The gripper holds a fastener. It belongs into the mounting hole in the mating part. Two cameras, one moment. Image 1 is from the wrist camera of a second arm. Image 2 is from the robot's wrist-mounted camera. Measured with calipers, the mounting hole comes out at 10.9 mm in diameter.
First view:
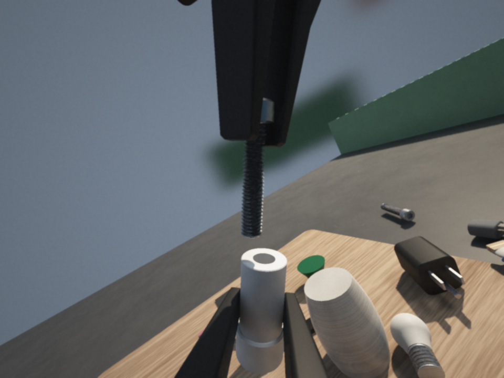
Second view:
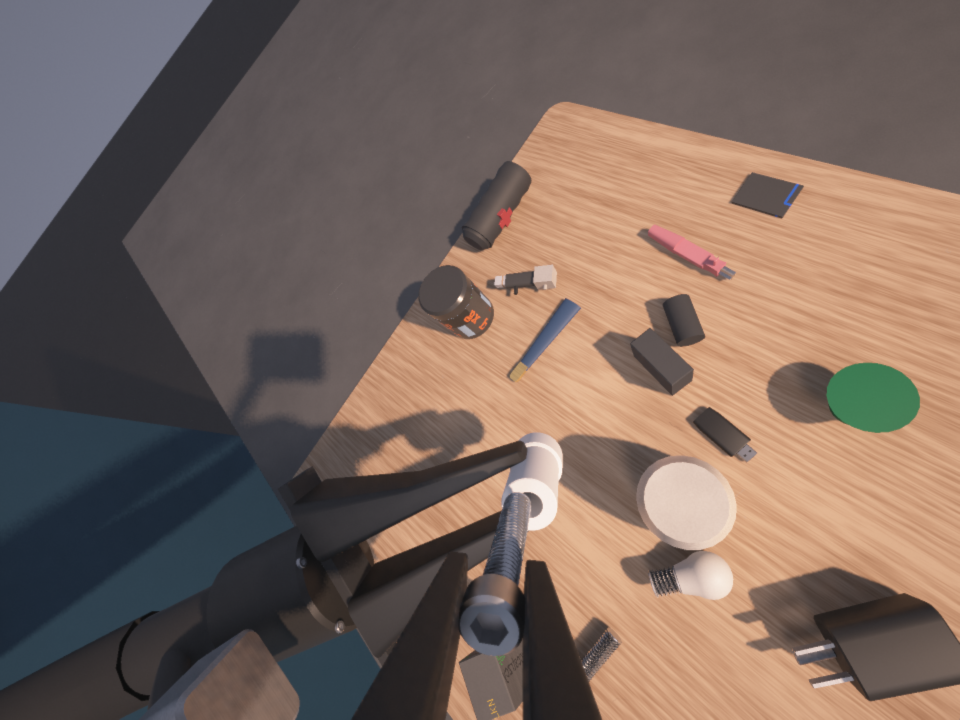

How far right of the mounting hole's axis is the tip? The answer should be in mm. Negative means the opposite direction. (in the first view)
-6.6

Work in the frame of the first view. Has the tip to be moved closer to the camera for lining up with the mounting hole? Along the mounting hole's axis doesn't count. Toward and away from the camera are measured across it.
Yes

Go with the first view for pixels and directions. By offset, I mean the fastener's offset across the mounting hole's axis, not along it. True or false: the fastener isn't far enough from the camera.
False
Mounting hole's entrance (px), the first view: (264, 258)
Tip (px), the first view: (251, 234)
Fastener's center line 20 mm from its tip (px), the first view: (252, 192)
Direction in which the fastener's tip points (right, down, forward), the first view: [-0.04, 0.98, 0.20]
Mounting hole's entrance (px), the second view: (528, 505)
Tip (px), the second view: (518, 504)
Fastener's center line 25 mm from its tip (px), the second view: (508, 543)
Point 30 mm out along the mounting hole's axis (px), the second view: (520, 550)
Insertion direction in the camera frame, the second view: [0.20, -0.16, 0.97]
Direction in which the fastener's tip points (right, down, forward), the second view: [0.20, -0.16, 0.97]
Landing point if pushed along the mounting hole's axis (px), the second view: (521, 489)
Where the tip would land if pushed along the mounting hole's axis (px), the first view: (250, 256)
